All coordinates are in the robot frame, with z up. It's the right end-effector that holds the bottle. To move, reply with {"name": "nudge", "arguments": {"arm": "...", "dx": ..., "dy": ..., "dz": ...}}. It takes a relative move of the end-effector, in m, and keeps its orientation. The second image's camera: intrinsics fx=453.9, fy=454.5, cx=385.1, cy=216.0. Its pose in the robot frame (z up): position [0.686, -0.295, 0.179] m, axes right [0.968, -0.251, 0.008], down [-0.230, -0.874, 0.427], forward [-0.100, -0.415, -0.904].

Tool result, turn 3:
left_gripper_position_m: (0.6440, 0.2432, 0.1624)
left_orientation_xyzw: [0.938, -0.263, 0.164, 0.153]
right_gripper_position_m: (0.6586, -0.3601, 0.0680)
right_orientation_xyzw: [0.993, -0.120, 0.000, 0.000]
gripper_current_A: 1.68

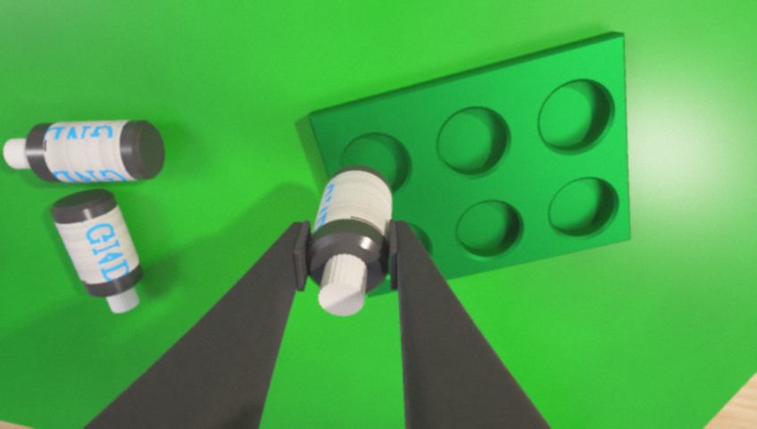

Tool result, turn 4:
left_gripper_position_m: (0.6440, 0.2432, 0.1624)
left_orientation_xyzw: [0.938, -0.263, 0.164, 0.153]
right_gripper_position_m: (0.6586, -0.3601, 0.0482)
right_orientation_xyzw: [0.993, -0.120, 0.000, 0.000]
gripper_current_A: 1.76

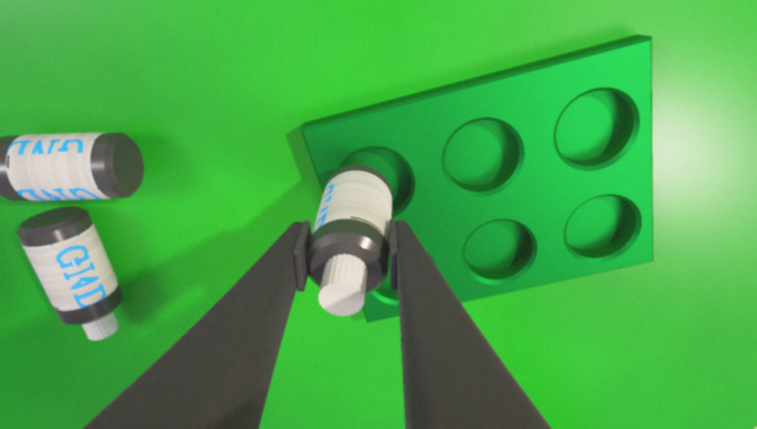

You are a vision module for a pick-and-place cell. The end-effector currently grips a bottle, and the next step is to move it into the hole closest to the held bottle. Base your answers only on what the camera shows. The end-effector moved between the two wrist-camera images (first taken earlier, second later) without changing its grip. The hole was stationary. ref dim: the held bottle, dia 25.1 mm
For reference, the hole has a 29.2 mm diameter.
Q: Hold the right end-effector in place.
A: {"name": "nudge", "arguments": {"arm": "right", "dx": 0.0000, "dy": 0.0000, "dz": 0.0000}}
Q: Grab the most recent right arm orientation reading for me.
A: [0.993, -0.120, 0.000, 0.000]
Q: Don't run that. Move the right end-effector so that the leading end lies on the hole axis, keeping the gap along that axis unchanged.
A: {"name": "nudge", "arguments": {"arm": "right", "dx": 0.0056, "dy": -0.0019, "dz": 0.0000}}
